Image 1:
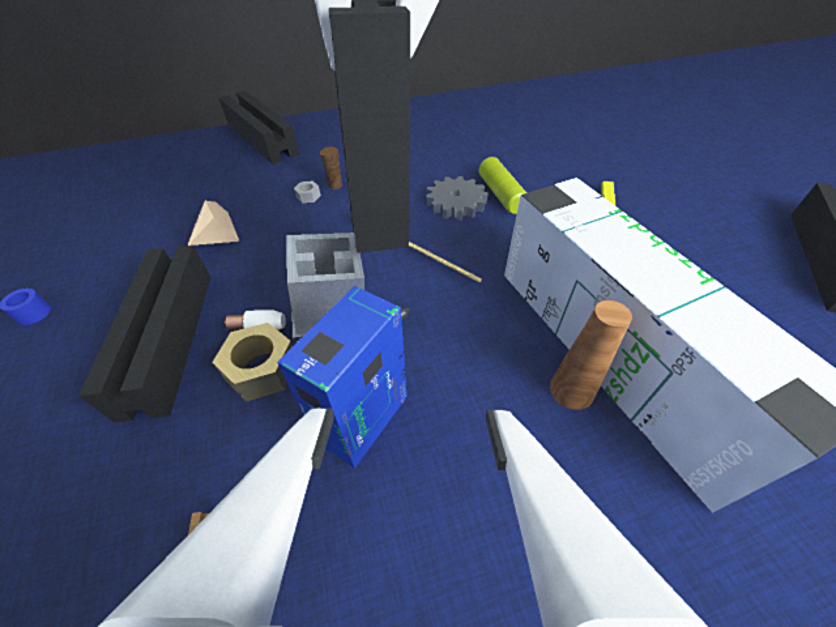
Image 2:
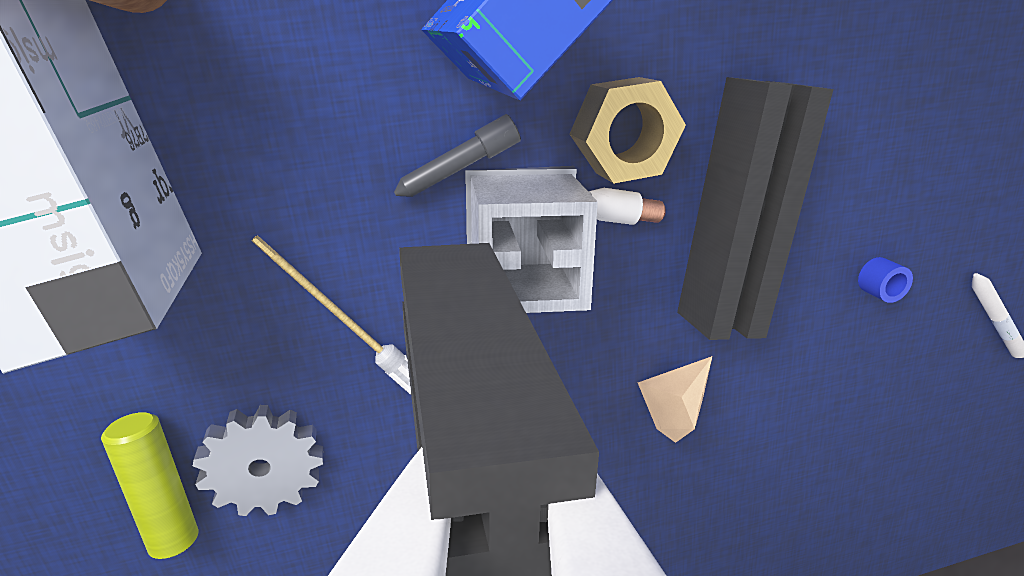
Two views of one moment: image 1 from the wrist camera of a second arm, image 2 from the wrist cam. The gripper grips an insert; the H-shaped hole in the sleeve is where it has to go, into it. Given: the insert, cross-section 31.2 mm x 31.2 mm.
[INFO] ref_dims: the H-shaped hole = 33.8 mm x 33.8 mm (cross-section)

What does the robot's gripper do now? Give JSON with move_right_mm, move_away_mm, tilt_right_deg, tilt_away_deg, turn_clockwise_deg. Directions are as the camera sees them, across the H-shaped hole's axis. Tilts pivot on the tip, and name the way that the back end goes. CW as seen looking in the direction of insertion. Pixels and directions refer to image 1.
{"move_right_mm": -33.8, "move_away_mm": -8.5, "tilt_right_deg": 5, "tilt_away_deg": 0, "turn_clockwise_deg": 0}
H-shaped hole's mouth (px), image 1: [324, 255]
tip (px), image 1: [379, 234]
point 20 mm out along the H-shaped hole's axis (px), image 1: [322, 229]
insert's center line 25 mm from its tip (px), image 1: [377, 198]
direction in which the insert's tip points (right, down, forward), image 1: [-0.02, 0.67, 0.74]
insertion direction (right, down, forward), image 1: [-0.11, 0.67, 0.74]
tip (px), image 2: [445, 286]
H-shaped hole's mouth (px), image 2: [537, 259]
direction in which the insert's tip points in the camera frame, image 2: [-0.21, -0.39, 0.90]
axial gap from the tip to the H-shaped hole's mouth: 11 mm
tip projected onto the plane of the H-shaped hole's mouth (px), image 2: [445, 275]
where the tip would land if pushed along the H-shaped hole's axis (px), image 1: [378, 248]
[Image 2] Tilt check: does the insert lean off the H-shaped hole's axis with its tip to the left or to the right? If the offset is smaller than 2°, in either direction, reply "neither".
left
